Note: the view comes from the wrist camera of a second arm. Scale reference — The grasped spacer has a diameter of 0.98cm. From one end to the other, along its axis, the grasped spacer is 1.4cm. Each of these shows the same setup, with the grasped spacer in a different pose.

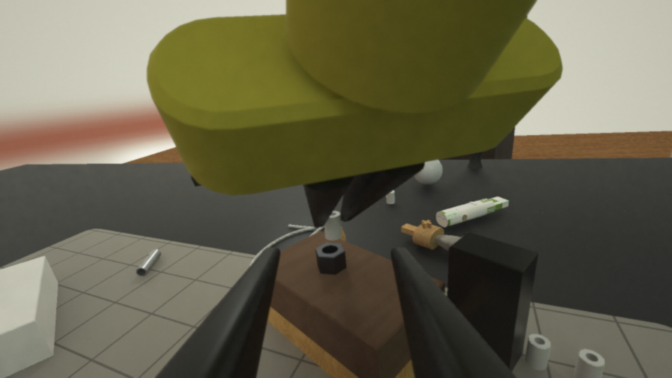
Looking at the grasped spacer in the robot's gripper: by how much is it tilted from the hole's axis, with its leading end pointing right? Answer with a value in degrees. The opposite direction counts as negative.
-2
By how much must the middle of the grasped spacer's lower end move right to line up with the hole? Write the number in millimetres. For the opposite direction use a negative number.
-3.0
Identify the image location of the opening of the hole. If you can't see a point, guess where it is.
x=329, y=249
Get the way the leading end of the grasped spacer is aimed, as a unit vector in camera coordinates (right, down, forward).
[0.06, 0.94, 0.33]
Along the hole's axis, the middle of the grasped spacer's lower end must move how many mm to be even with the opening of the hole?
10.5 mm

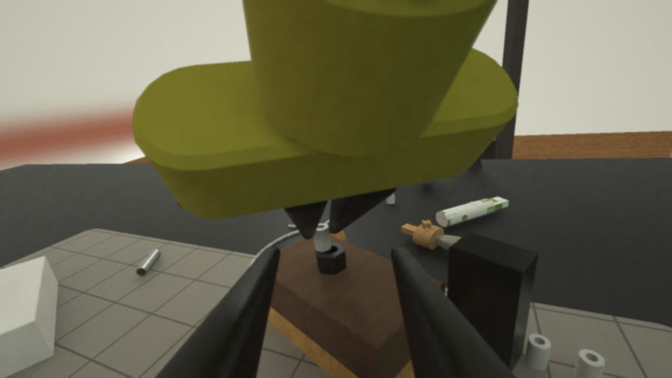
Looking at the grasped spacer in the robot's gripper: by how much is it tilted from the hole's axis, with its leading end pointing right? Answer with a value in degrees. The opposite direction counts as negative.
0
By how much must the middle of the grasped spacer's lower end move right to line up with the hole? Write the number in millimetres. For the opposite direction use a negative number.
4.0
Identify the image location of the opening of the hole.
x=329, y=249
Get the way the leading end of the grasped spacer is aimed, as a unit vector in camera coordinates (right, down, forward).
[0.09, 0.93, 0.35]
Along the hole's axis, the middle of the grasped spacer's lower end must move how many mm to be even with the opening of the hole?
0.2 mm

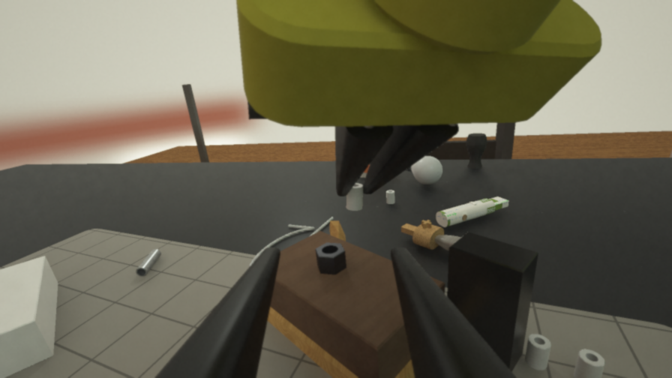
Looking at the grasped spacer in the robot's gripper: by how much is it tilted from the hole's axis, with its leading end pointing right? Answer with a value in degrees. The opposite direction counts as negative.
-6
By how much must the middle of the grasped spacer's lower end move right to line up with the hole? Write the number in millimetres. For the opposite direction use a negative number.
-17.1
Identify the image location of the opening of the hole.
x=329, y=249
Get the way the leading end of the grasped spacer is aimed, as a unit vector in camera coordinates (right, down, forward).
[-0.01, 0.95, 0.33]
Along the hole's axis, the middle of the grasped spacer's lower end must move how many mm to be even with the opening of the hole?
22.5 mm

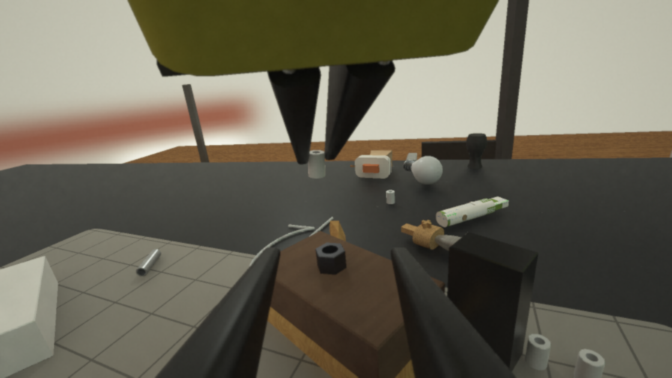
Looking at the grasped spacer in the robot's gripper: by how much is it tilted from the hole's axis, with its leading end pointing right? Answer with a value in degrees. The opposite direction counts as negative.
-5
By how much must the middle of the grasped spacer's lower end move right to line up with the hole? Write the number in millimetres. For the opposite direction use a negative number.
2.9
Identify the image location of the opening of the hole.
x=329, y=249
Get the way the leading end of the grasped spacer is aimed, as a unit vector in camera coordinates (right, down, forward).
[0.00, 0.93, 0.37]
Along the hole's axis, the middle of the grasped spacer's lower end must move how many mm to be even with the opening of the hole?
44.2 mm
